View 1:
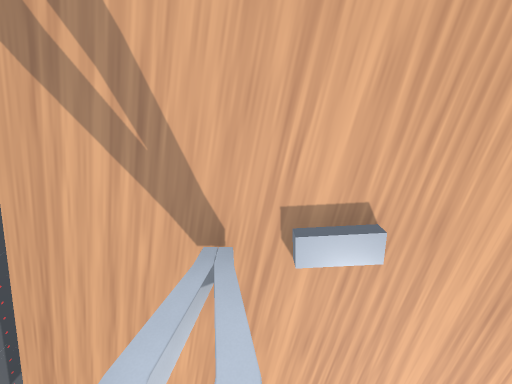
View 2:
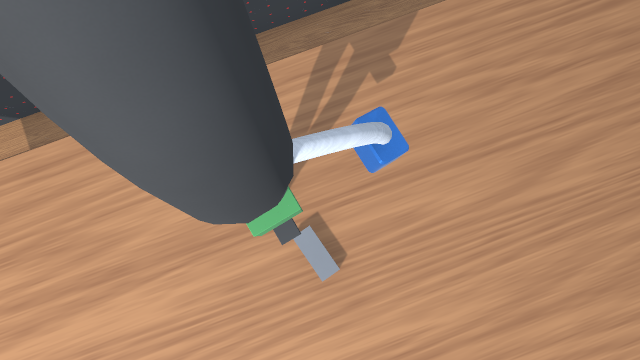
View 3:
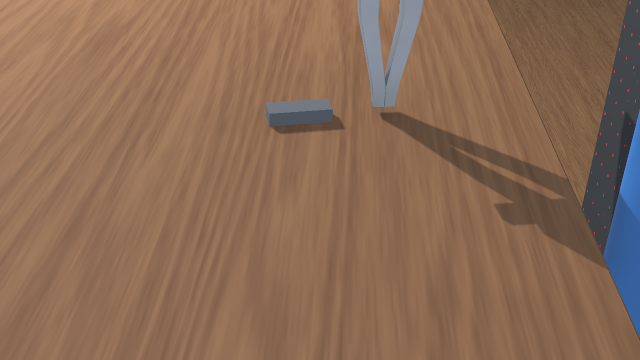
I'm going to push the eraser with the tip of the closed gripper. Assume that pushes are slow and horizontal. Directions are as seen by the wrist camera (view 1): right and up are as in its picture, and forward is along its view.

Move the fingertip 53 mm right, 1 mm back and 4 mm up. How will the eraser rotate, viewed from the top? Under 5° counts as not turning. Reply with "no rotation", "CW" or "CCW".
no rotation

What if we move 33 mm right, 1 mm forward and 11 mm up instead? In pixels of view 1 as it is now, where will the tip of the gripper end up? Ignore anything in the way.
(274, 236)
